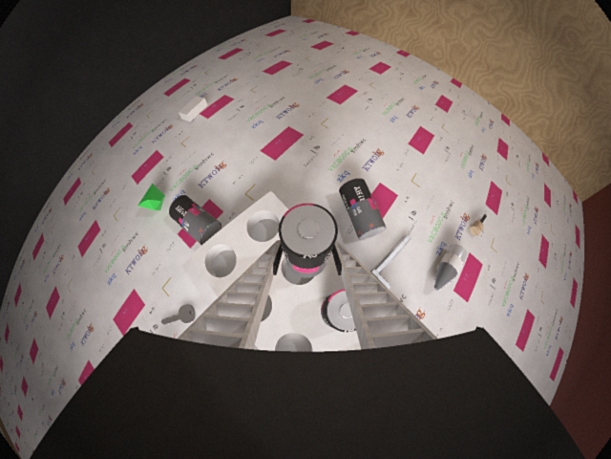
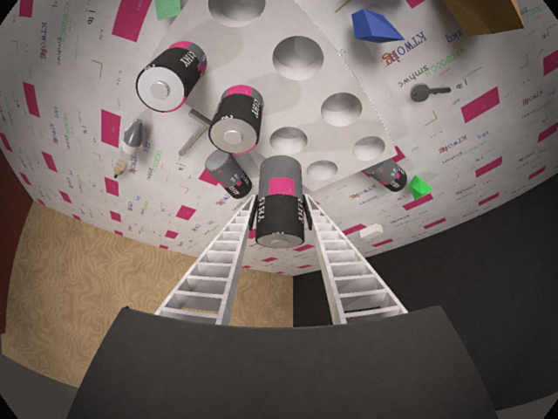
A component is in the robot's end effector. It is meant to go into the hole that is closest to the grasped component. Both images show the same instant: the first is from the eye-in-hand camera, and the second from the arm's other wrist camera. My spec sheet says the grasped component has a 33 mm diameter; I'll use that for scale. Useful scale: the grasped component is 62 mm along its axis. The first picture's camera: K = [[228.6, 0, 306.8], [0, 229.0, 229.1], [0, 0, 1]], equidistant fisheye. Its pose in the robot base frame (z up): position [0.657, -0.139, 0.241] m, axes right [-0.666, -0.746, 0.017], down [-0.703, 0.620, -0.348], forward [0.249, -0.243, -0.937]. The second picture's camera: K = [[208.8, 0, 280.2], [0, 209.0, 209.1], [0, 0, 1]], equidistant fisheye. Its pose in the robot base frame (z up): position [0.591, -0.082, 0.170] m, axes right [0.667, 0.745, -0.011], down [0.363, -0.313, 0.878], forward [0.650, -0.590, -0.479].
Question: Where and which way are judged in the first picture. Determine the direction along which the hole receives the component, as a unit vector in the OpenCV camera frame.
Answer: [-0.02, 0.35, 0.94]

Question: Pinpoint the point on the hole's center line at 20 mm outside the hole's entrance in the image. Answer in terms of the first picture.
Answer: (298, 262)

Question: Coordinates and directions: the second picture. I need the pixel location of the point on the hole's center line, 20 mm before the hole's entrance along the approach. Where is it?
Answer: (288, 157)

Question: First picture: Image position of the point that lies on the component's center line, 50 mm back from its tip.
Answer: (307, 236)

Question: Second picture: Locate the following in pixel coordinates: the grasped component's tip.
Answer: (280, 168)

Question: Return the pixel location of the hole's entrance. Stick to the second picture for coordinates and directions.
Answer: (288, 141)

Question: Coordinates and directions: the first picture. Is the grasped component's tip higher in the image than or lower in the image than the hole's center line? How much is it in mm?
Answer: higher, 2 mm

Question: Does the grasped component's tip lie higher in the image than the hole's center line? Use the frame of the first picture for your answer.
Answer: yes

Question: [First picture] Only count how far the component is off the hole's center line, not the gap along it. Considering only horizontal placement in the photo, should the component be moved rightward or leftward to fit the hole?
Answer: It should be moved leftward.

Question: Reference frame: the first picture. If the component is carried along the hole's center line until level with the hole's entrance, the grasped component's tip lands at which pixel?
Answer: (306, 265)

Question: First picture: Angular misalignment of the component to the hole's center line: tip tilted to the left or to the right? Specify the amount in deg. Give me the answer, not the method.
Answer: 0 degrees

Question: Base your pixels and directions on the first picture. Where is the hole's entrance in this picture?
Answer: (299, 267)

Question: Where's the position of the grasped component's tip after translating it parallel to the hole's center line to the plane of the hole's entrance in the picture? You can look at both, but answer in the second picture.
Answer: (281, 142)

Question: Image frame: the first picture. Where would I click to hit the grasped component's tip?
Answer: (306, 257)

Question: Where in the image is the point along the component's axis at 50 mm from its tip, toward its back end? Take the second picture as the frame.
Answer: (280, 226)
